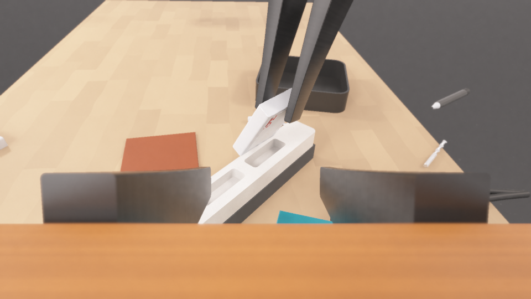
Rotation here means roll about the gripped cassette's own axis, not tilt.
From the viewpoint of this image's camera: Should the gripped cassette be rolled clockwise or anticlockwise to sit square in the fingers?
Anticlockwise
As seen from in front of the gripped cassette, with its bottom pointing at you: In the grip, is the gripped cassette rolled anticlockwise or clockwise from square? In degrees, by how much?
Anticlockwise, 12°
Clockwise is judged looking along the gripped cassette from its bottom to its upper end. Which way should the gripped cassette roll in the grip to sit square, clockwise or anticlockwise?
Clockwise
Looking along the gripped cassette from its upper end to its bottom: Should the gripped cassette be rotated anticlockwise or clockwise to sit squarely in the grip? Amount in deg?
Anticlockwise, 12°
